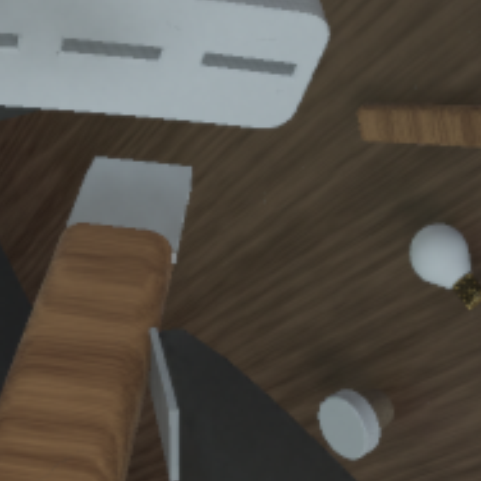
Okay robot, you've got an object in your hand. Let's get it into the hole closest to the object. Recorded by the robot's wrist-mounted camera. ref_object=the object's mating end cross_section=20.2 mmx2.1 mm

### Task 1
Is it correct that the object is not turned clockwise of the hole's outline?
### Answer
Yes

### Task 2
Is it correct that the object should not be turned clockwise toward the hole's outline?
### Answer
No

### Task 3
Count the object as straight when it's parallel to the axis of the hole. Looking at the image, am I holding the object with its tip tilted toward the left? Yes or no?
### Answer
No

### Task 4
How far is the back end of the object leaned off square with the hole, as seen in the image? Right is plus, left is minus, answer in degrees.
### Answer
-12°

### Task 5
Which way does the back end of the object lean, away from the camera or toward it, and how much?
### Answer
Toward the camera, 21 degrees.

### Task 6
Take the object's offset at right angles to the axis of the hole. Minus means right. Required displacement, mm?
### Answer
3.5 mm

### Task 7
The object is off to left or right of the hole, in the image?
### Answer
Right

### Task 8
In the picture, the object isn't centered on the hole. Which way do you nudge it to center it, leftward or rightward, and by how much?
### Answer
Leftward, 3.5 mm
